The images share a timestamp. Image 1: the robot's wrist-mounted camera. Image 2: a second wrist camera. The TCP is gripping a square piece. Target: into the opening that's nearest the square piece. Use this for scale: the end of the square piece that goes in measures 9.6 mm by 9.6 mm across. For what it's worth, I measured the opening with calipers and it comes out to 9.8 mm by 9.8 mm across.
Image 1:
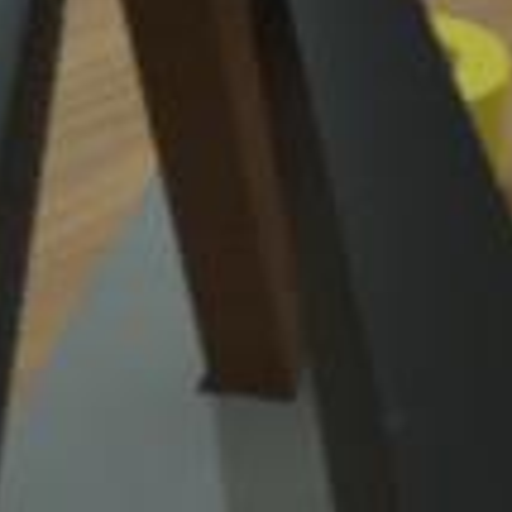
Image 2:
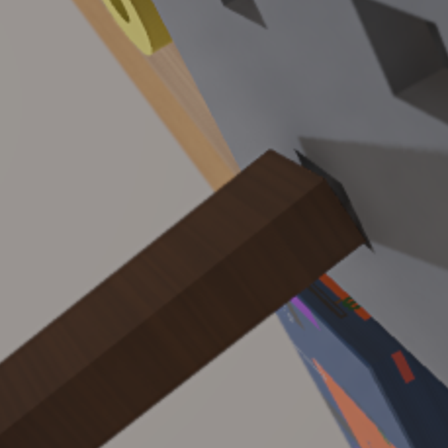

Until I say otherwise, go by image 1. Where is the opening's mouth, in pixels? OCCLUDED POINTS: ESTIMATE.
x=250, y=371
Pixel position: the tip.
x=264, y=366
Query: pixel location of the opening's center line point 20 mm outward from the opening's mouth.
x=247, y=224
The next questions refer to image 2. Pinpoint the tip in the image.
x=317, y=192
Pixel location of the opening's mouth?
x=333, y=199
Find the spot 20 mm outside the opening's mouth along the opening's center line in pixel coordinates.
x=170, y=287
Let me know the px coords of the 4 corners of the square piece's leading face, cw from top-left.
x=270, y=147, x=325, y=178, x=367, y=240, x=310, y=205
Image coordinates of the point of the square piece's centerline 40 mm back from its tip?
x=32, y=416
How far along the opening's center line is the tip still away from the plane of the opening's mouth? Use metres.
0.0011 m
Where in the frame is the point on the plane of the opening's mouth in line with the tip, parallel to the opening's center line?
x=327, y=187
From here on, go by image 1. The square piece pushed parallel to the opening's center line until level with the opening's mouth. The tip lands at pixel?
x=264, y=374
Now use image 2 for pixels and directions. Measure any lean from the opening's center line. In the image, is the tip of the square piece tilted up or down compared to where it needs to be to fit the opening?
up
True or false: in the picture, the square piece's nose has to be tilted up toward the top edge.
False
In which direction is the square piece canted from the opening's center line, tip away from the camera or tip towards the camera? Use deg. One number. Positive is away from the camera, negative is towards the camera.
+1
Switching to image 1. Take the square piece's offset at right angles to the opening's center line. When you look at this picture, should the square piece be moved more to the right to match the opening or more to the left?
left
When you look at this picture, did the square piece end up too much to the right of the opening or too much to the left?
right
